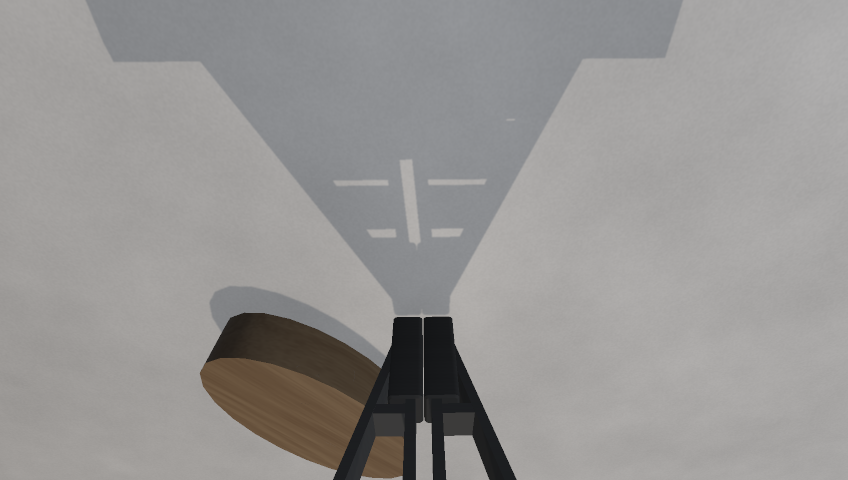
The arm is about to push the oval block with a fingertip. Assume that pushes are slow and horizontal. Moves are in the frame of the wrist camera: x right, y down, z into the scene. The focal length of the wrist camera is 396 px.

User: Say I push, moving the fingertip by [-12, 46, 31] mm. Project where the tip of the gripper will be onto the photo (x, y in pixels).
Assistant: [391, 433]

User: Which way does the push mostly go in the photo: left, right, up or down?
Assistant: down

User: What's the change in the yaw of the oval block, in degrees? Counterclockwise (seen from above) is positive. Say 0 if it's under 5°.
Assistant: -28
